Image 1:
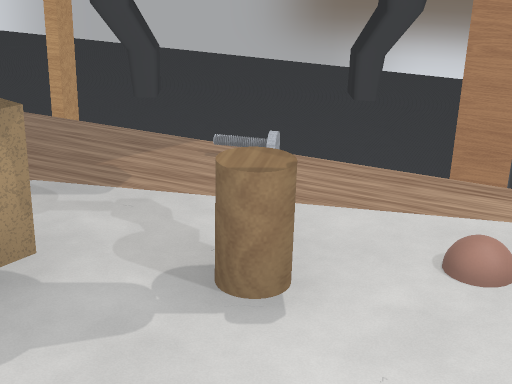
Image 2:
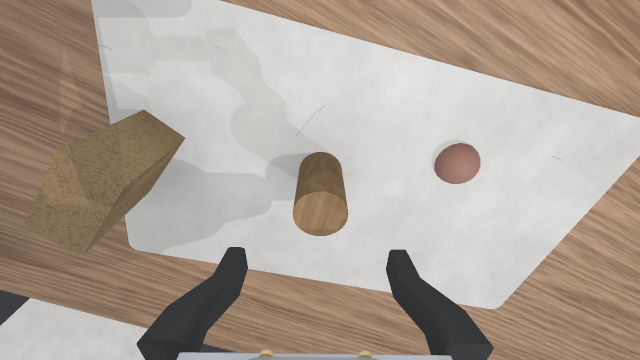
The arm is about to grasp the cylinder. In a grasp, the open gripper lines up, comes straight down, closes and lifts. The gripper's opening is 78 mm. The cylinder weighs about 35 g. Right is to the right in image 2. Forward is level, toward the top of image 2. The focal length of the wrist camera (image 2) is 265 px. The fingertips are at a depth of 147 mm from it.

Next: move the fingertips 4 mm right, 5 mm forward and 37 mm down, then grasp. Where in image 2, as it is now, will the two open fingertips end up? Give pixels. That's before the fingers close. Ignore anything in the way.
(264, 211) and (381, 212)

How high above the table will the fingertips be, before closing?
53 mm

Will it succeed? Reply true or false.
true
